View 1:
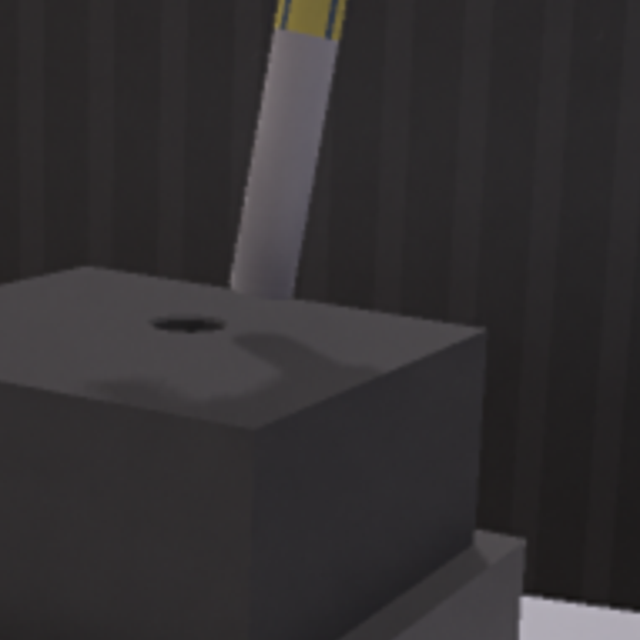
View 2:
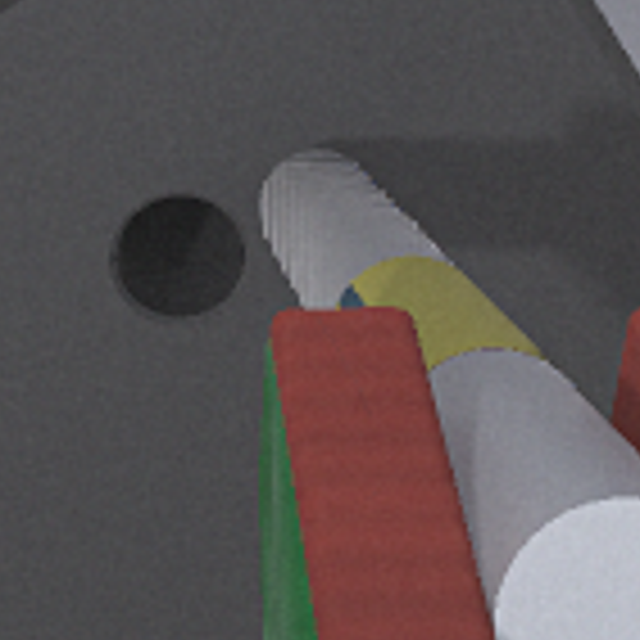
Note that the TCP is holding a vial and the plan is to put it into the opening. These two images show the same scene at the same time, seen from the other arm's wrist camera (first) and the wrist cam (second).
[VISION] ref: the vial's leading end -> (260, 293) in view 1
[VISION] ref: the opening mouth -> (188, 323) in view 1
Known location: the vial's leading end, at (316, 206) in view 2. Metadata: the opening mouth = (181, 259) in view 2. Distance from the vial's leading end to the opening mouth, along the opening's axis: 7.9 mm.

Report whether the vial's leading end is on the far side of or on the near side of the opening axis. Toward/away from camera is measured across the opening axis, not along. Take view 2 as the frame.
Near side
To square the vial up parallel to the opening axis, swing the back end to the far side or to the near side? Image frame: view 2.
Far side
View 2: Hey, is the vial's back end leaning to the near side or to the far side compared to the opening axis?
Near side
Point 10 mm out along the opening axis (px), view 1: (189, 271)
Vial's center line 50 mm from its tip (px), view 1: (308, 26)
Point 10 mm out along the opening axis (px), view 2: (187, 298)
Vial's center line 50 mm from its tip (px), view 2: (415, 342)
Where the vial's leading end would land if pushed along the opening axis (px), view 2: (305, 180)
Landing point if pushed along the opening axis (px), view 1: (259, 334)
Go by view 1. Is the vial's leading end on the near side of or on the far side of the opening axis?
Near side
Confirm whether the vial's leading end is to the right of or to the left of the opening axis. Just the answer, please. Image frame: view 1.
Right
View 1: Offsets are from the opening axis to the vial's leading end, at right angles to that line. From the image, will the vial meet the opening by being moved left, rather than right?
Yes
